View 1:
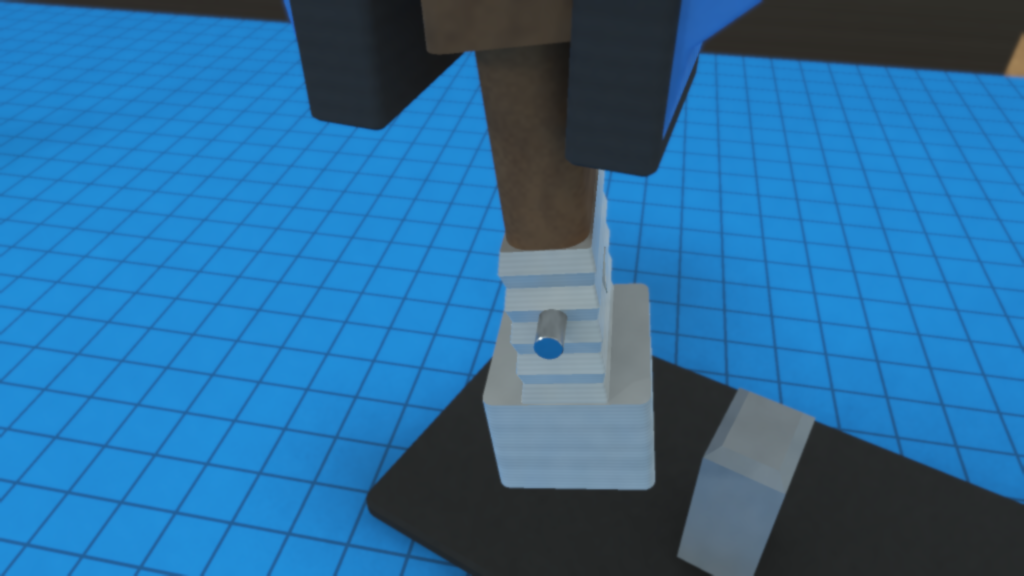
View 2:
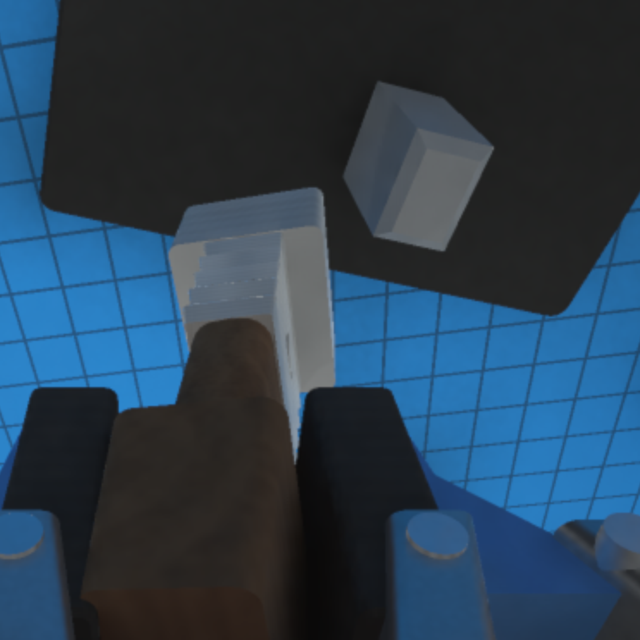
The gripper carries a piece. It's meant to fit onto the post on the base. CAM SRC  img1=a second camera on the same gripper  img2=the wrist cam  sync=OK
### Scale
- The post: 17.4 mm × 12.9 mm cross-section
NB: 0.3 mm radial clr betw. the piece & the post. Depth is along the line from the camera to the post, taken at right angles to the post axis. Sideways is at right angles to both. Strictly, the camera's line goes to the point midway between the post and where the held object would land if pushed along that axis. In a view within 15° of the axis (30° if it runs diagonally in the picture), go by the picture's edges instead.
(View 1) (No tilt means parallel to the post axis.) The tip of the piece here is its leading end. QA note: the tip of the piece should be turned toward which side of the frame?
Left

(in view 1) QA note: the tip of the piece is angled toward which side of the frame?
Right

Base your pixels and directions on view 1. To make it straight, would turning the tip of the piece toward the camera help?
No

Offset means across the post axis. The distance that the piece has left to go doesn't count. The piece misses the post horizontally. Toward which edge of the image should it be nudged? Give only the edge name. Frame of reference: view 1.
right

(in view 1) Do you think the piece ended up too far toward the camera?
Yes

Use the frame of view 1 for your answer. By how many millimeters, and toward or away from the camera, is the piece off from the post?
11.0 mm toward the camera.

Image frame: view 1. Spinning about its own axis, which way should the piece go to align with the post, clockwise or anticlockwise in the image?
It should go clockwise.

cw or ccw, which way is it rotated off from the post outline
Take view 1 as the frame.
ccw

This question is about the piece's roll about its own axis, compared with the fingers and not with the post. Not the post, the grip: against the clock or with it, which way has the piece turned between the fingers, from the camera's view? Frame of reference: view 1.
against

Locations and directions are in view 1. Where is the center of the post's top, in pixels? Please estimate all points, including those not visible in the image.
[763, 428]

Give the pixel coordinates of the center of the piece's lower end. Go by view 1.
[581, 421]

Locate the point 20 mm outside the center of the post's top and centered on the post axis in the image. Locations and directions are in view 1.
[794, 336]

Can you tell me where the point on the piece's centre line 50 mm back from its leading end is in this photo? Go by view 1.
[543, 111]

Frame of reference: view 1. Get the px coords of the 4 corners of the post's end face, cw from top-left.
[749, 391], [803, 412], [779, 470], [722, 445]

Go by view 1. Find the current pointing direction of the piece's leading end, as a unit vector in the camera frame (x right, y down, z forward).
[0.14, 0.81, 0.56]

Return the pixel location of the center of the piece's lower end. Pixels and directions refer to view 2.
[262, 275]

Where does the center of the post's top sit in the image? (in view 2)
[434, 197]

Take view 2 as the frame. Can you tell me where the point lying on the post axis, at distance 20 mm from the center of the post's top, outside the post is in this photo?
[473, 251]

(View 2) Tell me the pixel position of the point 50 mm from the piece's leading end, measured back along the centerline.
[233, 458]

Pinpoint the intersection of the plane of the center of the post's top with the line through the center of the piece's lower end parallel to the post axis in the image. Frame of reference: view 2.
[259, 265]

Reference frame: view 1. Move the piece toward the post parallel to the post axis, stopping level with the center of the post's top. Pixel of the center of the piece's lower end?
[580, 437]

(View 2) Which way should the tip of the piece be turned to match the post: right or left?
Left

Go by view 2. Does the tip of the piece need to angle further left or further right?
Further left
